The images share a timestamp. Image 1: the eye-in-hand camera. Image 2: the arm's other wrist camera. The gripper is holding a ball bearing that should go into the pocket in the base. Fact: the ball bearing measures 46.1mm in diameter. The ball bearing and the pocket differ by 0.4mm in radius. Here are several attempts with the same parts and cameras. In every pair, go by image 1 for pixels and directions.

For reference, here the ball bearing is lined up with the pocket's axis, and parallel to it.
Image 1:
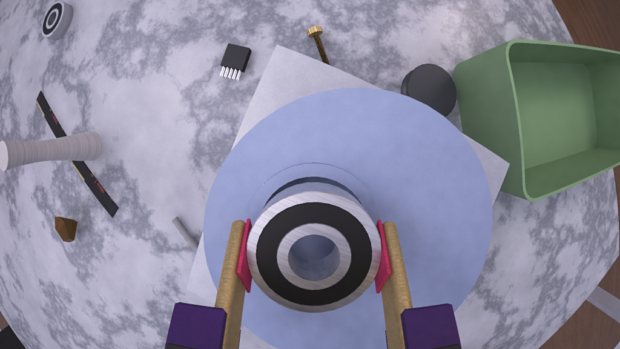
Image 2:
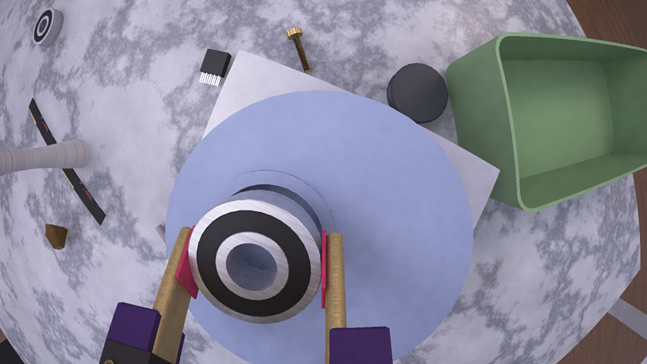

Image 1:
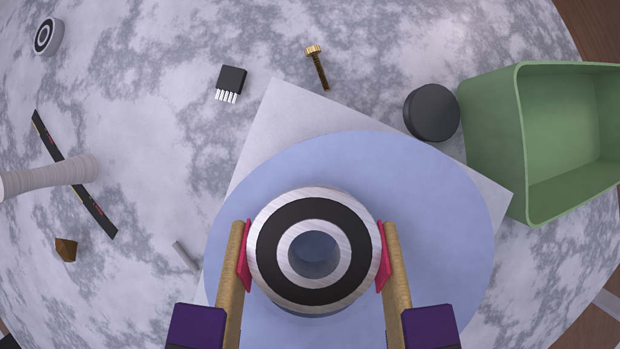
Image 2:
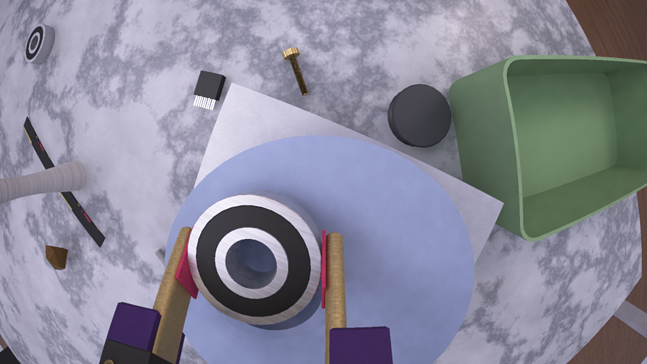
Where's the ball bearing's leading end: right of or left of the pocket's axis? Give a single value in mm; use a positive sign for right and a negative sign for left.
+0.4
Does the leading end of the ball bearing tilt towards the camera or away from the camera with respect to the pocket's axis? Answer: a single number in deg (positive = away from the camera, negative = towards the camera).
+5
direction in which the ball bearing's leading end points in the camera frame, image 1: [0.01, -0.05, 1.00]
